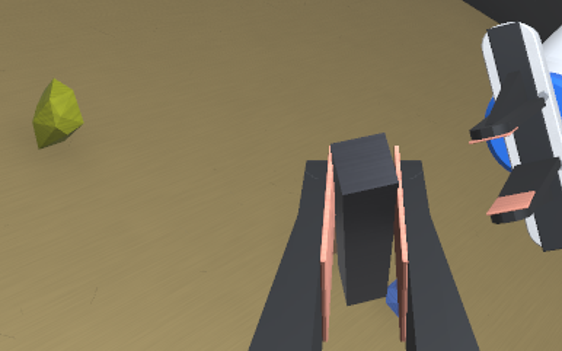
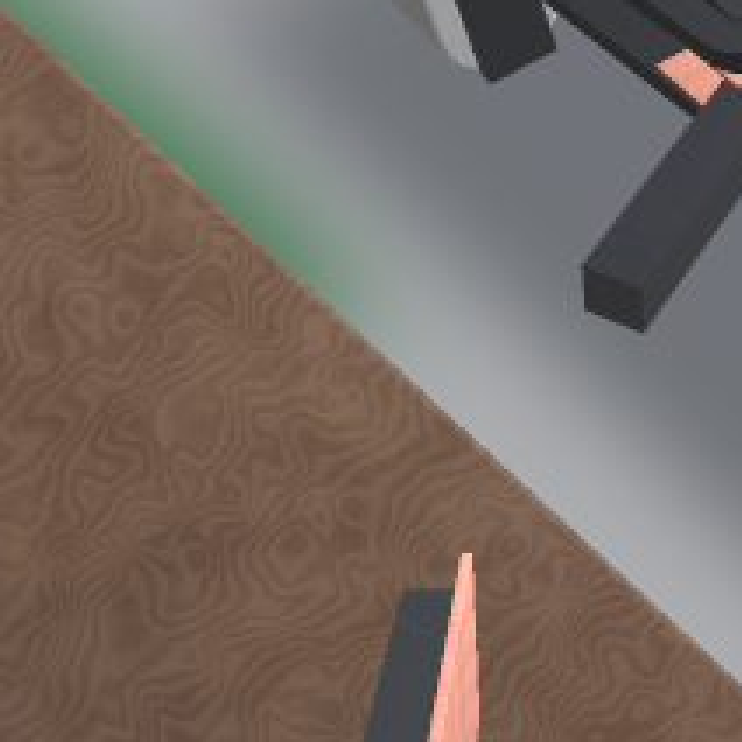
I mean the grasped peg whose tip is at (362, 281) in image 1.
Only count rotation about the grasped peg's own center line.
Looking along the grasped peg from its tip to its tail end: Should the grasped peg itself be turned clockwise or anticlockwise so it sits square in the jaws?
Anticlockwise
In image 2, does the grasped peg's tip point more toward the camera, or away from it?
Toward
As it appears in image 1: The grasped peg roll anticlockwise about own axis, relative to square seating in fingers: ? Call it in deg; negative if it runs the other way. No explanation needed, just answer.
14
